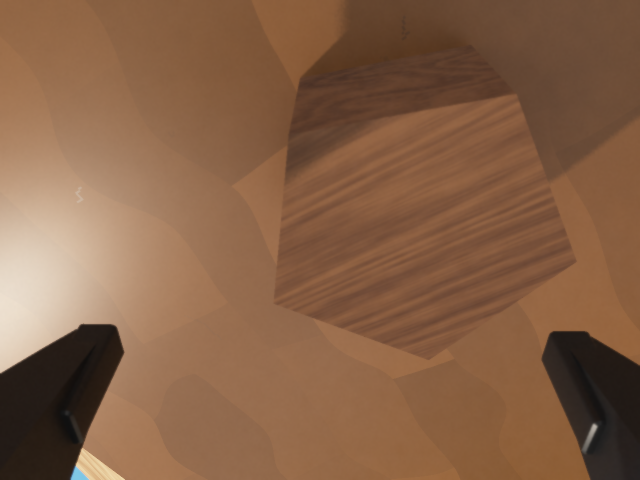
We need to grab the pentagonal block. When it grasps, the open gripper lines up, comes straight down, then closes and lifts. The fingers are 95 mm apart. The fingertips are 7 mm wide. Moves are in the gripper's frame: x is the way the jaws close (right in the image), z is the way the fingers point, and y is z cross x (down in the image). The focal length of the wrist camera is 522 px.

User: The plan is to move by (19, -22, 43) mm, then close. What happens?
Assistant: It's held firmly, and lifts cleanly.

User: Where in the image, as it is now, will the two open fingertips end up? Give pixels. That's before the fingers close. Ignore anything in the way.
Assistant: (226, 169) and (579, 172)

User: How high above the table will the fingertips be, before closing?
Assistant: 18 mm

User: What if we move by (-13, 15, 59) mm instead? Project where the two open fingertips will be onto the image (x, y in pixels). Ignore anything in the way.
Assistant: (152, 247) and (435, 250)

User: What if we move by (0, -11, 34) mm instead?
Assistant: (156, 219) and (510, 223)

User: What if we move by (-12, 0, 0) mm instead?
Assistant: (67, 338) and (487, 344)

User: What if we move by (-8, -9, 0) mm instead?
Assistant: (75, 306) and (515, 312)
